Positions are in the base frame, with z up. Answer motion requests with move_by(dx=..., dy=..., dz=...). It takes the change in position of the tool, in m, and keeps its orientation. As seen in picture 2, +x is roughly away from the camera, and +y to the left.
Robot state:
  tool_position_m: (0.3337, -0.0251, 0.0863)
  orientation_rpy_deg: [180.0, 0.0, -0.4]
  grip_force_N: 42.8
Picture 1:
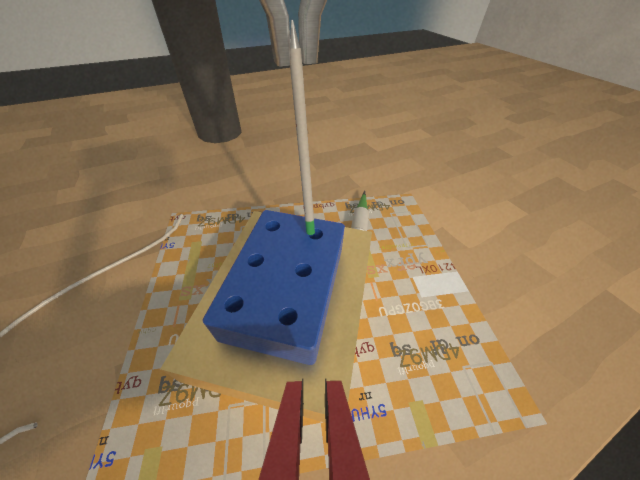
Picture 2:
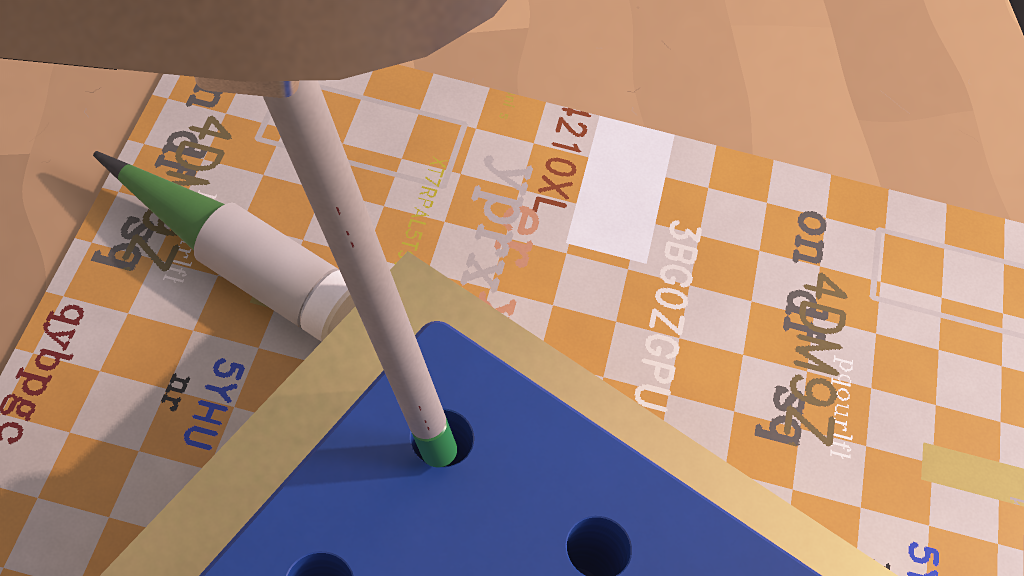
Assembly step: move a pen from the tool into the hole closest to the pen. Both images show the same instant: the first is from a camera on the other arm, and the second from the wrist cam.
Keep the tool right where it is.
move_by(dx=0.0000, dy=0.0000, dz=0.0000)
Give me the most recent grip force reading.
42.8 N
